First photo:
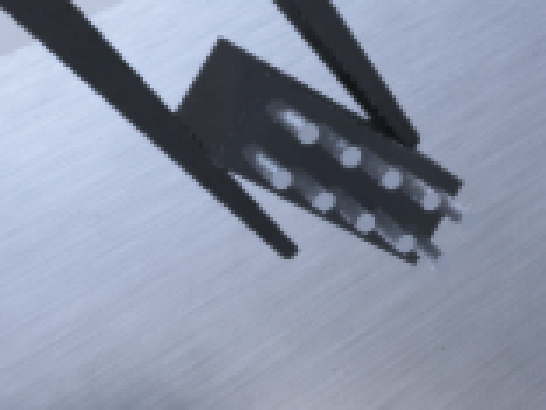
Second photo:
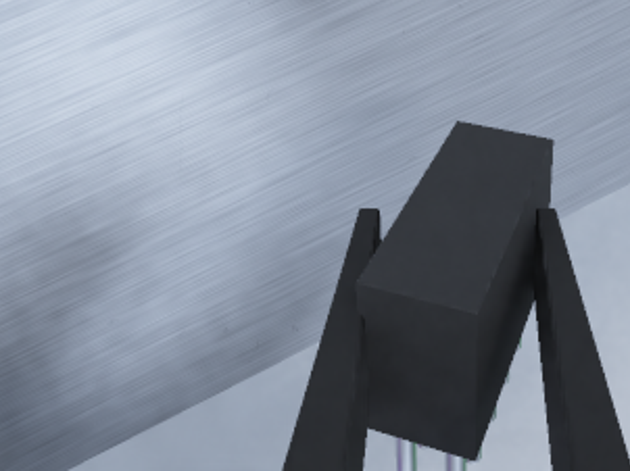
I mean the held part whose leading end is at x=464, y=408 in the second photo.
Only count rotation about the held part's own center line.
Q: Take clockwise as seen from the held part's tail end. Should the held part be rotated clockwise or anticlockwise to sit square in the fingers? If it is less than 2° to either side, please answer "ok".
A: Anticlockwise
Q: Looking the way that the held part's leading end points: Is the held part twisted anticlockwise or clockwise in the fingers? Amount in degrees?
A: Clockwise, 19°
